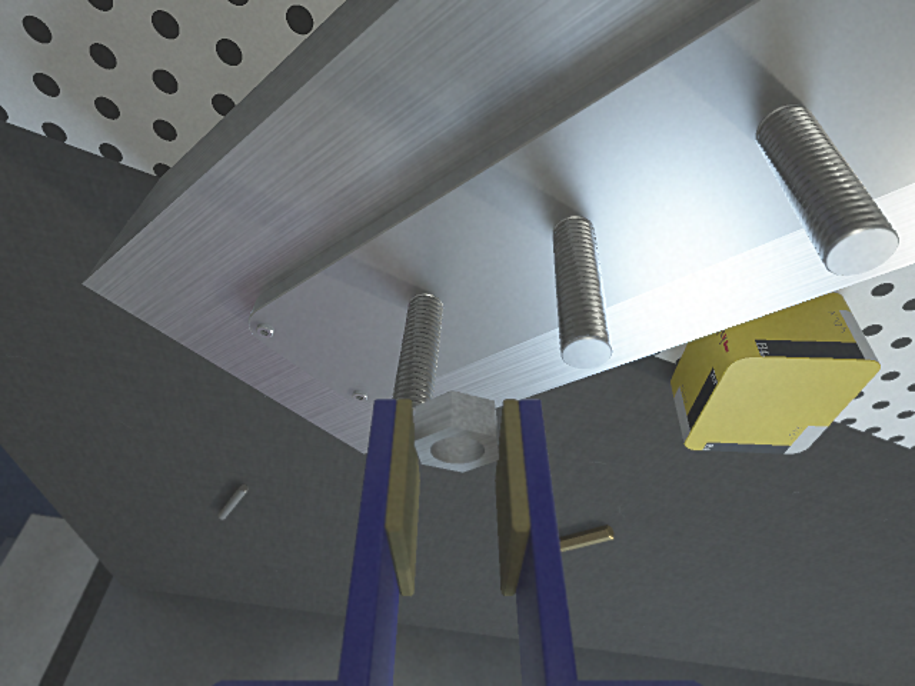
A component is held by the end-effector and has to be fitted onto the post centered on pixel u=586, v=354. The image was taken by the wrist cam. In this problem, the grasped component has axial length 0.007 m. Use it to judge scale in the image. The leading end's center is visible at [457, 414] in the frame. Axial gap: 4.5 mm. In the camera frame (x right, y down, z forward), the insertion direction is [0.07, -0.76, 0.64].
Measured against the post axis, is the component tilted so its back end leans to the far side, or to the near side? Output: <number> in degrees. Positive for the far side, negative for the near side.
0

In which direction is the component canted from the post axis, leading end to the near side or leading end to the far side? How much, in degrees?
0°

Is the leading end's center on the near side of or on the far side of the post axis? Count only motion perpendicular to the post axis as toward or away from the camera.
Far side

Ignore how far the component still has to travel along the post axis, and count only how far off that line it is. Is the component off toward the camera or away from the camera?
away from the camera

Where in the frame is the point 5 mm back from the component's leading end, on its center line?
[457, 440]

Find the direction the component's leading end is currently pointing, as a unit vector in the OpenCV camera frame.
[0.00, -0.77, 0.64]

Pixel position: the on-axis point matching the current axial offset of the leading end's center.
[589, 378]

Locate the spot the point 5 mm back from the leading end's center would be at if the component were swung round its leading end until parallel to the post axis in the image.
[455, 440]

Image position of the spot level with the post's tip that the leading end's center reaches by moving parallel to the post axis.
[459, 392]

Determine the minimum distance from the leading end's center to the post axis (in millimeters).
22.9 mm
